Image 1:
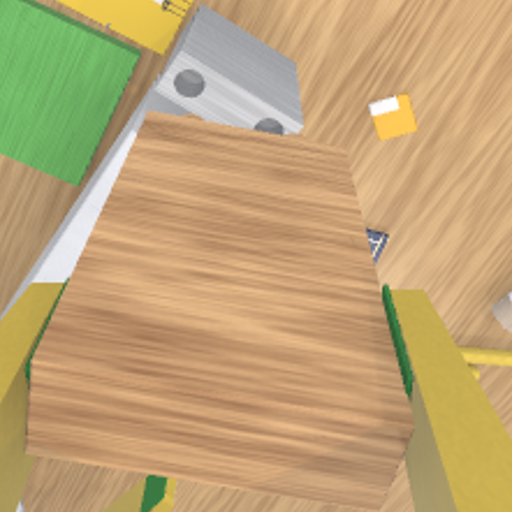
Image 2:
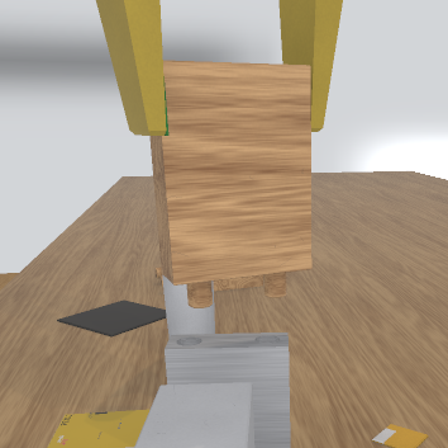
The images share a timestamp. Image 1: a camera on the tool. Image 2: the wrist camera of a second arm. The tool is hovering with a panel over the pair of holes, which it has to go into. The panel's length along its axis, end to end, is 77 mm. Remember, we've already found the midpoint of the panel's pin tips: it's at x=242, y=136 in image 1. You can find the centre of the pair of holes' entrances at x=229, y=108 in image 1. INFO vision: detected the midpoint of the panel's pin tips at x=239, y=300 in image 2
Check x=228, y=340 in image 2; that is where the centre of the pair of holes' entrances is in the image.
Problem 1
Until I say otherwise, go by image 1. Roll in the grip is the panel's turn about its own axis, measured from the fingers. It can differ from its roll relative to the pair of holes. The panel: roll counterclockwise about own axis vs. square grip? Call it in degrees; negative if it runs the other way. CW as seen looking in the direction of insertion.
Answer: -11.4

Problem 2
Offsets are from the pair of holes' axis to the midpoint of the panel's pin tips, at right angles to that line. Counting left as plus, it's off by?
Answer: -5 mm

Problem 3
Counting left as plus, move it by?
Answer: 5 mm

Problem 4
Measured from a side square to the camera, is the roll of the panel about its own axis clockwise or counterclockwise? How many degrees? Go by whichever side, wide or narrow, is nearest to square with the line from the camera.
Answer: Clockwise, 5.9 degrees

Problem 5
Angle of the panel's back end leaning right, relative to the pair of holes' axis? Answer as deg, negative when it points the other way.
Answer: 0.0

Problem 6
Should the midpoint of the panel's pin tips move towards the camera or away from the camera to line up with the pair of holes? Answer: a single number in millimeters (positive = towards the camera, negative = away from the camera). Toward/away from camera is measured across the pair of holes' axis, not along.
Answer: 0

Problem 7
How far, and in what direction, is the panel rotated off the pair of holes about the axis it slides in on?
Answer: 22.6 degrees counterclockwise

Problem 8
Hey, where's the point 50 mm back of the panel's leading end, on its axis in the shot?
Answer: x=229, y=279

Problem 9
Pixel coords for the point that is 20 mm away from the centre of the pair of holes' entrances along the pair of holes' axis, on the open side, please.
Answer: x=223, y=144

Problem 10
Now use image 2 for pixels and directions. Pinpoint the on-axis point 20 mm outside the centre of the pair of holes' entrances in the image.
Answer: x=225, y=286

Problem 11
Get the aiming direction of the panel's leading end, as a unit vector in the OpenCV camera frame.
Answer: [0.00, 0.94, 0.33]

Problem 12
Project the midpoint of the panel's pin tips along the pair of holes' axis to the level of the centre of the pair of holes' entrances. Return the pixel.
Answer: x=240, y=338

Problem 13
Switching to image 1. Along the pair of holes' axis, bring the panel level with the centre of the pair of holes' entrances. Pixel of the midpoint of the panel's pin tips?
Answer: x=245, y=110
